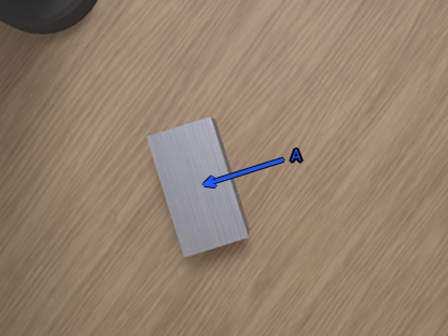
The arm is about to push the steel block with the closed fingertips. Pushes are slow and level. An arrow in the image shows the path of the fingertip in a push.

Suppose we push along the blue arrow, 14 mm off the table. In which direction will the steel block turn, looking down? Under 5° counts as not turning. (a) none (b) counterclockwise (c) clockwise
a
